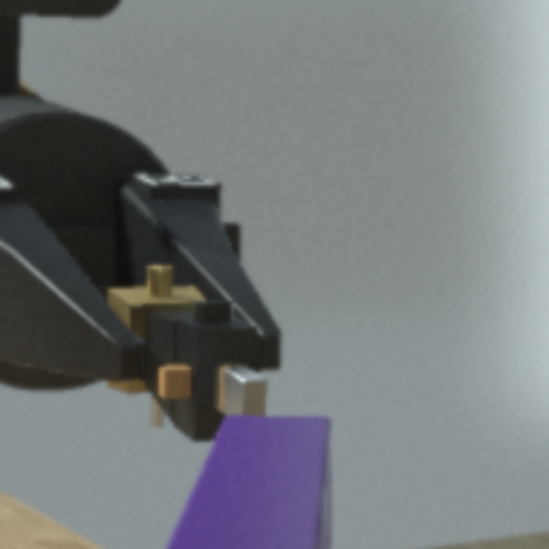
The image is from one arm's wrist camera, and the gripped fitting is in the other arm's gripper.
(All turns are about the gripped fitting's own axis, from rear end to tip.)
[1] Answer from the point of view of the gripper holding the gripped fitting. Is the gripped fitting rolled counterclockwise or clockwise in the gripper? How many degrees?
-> 1° counterclockwise
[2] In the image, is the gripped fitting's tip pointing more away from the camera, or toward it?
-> toward
